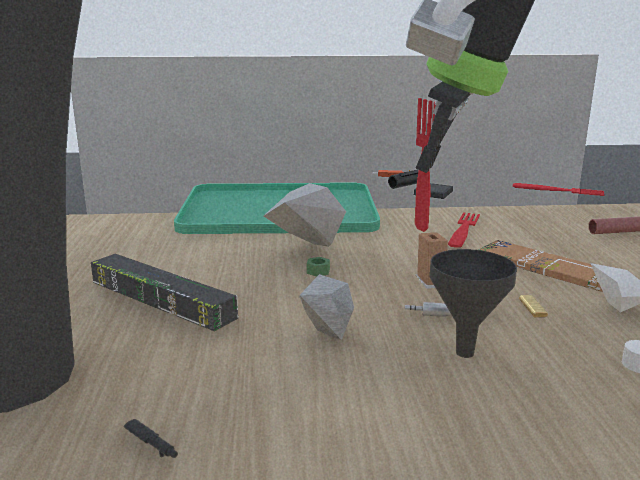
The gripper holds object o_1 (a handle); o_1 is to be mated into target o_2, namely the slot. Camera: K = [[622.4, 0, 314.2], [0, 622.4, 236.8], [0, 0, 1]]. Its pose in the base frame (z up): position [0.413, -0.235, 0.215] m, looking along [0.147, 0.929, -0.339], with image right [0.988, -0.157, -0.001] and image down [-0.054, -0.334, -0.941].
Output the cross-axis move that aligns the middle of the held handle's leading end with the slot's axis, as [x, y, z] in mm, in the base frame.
[9.2, -4.0, 0.3]

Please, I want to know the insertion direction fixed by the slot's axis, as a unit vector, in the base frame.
[0.00, -0.07, -1.00]

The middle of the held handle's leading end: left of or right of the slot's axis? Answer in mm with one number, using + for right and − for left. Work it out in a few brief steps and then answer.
Leading end at (421,229), slot at (433,236)
Gap along the axis ≈ 5.4 mm
Pushed straight in, it lands at (421,236)
Its miss has a component of 12.1 px left
Scale that way ≈ 1.21 px/mm
Offset = 12.1 / 1.21 = 10.0 mm
Final answer: -10.0

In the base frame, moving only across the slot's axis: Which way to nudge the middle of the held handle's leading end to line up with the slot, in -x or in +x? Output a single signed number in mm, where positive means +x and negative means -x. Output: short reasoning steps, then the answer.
Move right ≈ 10.0 mm, along [0.94, -0.33, 0.02]
Move away from the camera ≈ -0.7 mm, along [0.33, 0.94, -0.07]
x: 10.0 × 0.94 + -0.7 × 0.33 = 9.2 mm
Final answer: 9.2

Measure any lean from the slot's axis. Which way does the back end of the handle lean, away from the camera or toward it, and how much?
Toward the camera, 11 degrees.

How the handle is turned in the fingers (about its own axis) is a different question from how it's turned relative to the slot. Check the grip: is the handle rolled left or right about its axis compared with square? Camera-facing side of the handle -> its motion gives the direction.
left

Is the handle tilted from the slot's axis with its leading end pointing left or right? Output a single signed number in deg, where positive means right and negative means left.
-1

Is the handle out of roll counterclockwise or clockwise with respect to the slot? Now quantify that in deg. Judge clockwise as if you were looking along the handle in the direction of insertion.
Can't tell exactly from this view: somewhere between 26 degrees counterclockwise and 54 degrees counterclockwise. A closer look or another angle would help.

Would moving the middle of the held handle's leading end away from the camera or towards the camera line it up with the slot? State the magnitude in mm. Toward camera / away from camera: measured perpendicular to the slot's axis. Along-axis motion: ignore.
Hard to tell from this view: probably between 3.0 mm towards and 10.0 mm away. I'd look again from closer, or from another side.

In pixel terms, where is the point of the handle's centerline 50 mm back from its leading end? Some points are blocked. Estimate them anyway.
(424,174)

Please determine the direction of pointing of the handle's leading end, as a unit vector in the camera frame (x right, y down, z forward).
[0.03, 0.89, 0.45]

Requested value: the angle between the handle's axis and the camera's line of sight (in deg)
64 degrees

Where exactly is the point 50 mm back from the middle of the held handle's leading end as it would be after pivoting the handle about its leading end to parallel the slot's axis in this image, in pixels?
(423,171)

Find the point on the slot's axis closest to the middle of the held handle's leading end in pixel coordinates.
(433,230)
